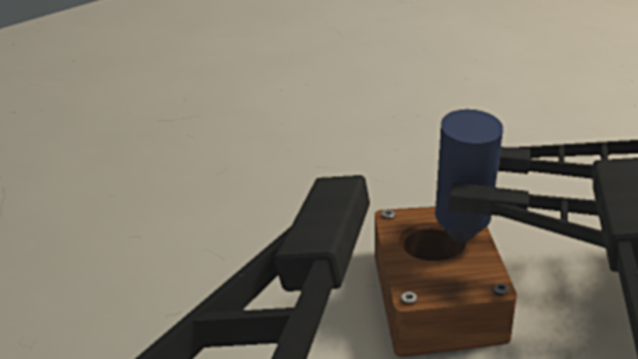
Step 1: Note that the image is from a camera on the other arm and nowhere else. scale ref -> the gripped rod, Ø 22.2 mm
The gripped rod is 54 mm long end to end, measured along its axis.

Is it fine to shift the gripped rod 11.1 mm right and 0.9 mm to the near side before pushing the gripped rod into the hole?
No. That move goes the wrong way. Tilt the gripped rod's upper end 6 degrees to the far side, pivoting on its tip. Shift the gripped rod 11.1 mm left and 0.9 mm to the near side. Then guide it straight in.
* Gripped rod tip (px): (460, 240)
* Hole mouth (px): (432, 240)
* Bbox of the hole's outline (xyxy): [403, 224, 461, 257]
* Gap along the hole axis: 0.4 mm
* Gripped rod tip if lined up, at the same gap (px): (432, 239)
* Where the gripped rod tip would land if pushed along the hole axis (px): (460, 241)
